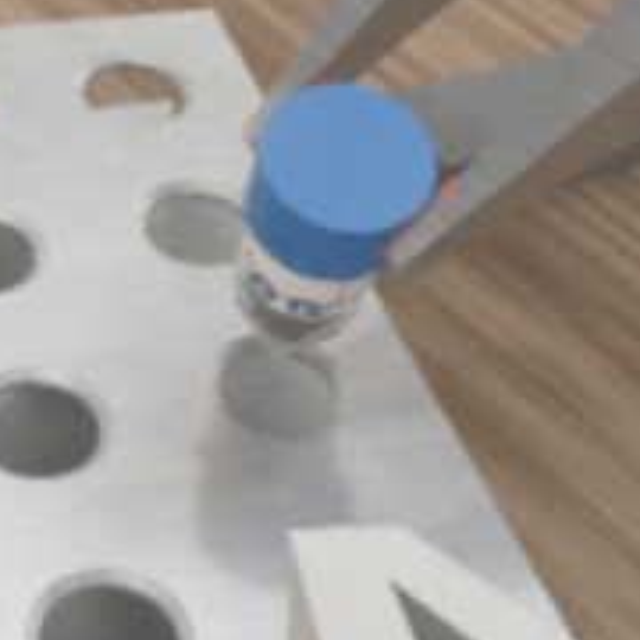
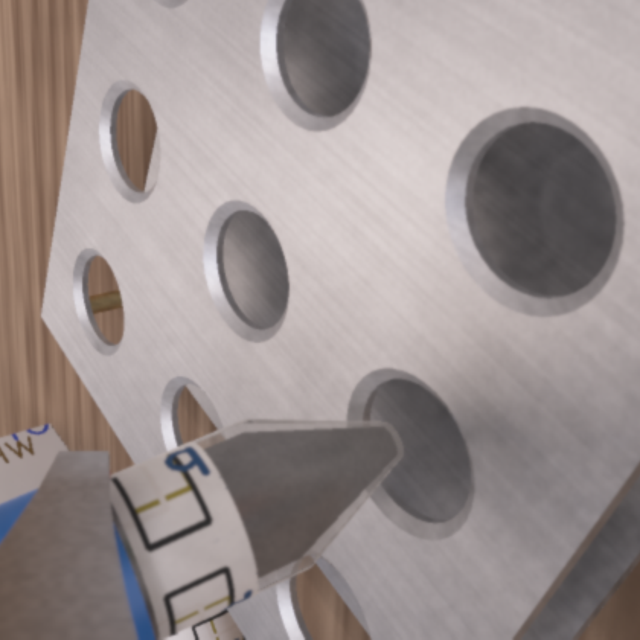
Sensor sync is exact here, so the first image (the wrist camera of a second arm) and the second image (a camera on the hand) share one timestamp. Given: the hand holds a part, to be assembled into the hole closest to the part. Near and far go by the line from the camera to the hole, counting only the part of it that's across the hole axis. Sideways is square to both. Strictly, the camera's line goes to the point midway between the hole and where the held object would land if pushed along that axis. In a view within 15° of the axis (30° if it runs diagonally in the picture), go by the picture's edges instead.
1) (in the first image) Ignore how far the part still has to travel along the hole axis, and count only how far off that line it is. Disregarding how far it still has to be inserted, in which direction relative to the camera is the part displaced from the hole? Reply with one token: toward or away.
away

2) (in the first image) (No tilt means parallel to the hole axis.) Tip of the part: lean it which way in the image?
Right

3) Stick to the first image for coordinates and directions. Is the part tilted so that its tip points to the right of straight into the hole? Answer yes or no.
no

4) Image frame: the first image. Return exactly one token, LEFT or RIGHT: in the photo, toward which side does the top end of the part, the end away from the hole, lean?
RIGHT

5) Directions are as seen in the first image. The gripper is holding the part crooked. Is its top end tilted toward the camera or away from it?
toward

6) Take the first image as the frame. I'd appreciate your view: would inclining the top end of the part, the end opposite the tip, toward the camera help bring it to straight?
No

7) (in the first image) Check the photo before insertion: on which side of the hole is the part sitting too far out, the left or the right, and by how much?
The left, 2.6 mm

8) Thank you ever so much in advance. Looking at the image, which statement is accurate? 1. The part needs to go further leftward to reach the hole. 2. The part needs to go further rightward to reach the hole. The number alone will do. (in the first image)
2

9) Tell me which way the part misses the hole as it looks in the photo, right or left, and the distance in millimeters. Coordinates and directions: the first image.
Left, 2.6 millimeters
